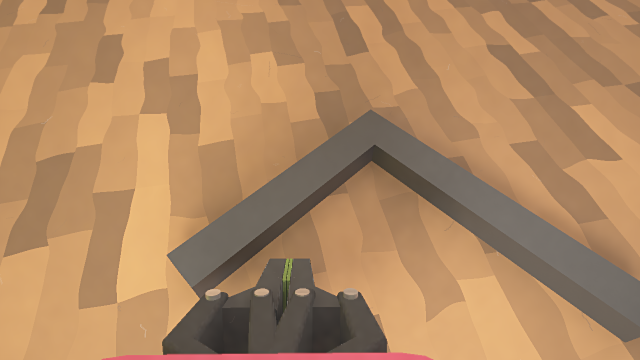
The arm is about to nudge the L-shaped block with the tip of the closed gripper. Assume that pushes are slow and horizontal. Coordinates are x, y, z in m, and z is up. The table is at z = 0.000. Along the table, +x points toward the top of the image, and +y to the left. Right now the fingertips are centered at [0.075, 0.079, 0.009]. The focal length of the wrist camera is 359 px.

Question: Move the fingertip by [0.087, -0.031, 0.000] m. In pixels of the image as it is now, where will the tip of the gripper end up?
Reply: [352, 133]

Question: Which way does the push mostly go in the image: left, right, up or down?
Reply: up

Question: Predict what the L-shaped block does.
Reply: It slides, and turns clockwise by about 25° (seen from above).

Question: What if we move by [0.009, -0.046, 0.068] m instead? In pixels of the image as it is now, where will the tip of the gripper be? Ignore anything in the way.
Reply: [443, 159]
